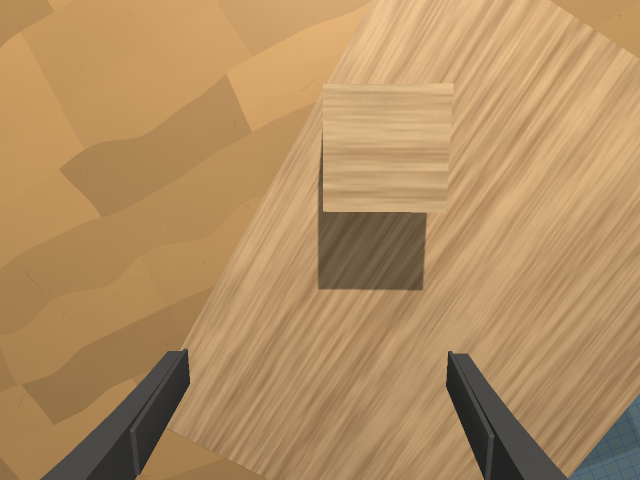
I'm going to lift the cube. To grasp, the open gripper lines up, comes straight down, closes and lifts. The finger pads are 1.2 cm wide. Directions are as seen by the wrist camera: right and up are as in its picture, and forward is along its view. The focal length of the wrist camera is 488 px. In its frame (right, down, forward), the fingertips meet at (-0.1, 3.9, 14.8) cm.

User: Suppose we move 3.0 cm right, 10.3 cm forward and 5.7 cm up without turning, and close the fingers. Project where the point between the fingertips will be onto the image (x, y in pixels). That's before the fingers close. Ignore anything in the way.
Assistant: (377, 204)

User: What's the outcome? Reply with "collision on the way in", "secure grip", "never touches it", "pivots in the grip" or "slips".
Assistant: secure grip

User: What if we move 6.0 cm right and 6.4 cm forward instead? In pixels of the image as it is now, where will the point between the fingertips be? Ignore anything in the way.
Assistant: (454, 328)

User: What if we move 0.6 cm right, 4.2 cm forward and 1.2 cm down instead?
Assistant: (334, 369)

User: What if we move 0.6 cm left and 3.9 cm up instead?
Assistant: (296, 238)

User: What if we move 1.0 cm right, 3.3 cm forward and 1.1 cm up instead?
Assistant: (345, 315)

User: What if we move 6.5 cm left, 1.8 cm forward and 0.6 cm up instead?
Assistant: (126, 335)

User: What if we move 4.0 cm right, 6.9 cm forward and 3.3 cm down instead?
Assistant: (407, 400)
